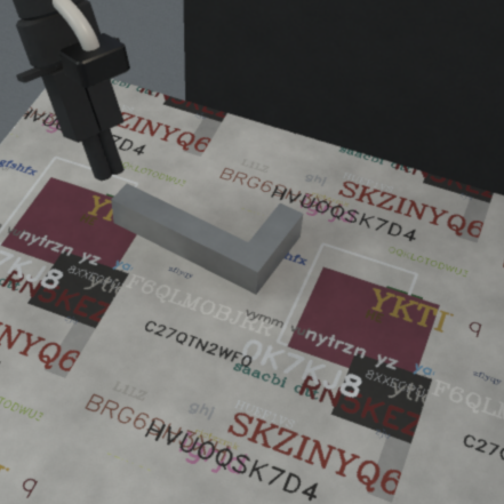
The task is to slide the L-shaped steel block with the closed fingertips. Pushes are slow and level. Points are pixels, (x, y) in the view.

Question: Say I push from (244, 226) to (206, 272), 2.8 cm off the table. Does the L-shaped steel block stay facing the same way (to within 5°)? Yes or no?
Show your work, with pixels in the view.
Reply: In the view, it goes mostly down.
The center of mass is at (212, 238). Projected to the push's height, it's at (212, 230).
The push's line passes right of the center of mass.
Pushing down, right of the center of mass, turns it clockwise.
Answer: No
